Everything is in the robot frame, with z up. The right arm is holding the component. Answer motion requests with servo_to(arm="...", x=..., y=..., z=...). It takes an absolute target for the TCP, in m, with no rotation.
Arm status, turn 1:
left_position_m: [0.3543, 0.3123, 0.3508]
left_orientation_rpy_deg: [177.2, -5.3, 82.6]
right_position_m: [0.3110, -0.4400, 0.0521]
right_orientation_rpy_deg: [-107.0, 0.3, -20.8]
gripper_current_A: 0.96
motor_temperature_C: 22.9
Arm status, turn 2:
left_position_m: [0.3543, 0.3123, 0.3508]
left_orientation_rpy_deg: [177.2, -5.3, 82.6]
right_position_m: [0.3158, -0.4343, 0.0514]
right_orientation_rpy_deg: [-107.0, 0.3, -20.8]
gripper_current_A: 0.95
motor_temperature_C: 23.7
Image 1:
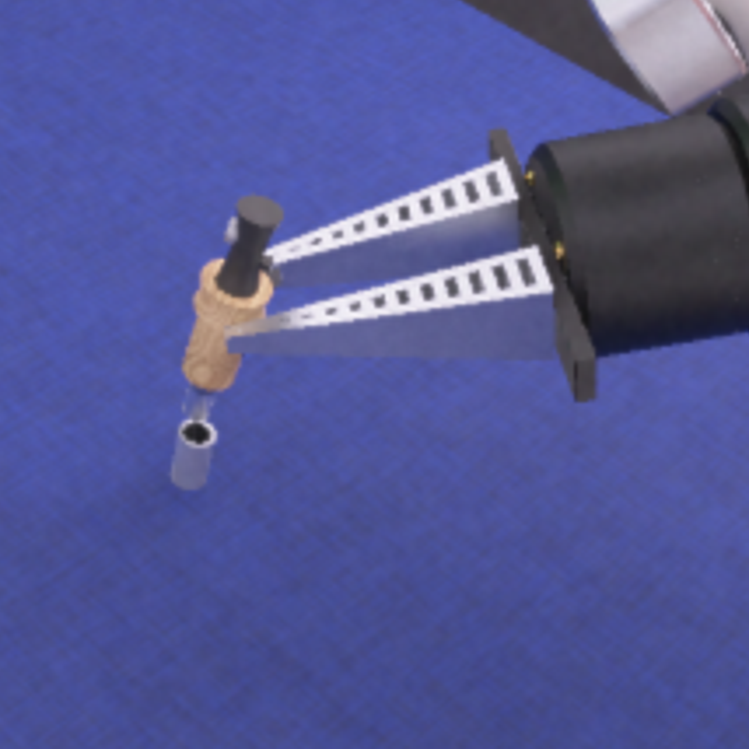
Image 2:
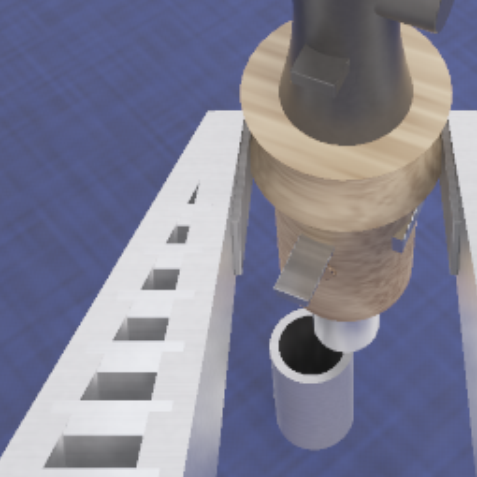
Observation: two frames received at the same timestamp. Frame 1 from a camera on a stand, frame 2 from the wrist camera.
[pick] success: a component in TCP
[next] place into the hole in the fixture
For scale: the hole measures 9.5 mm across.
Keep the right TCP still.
servo_to(arm="right", x=0.3158, y=-0.4343, z=0.0514)
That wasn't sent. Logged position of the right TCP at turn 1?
[0.3110, -0.4400, 0.0521]
